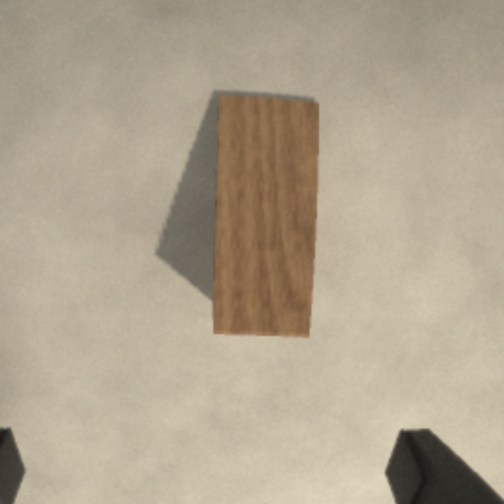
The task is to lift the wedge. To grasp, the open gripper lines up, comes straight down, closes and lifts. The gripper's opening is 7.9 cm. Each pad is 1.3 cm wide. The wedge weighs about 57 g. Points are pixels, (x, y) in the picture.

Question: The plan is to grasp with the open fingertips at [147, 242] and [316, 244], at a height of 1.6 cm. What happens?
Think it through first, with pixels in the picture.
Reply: Way in: clear.
The fingers overlap it by 1.1 cm from their tips.
Width at the pads: 4.4 cm
Once gripped, the pads press on it head-on.
Weight: about 57 g
Center of mass: [263, 241], 0.1 cm horizontally from the middle of where it's gripped
The pads can hold that.
Answer: It's held firmly, and lifts cleanly.
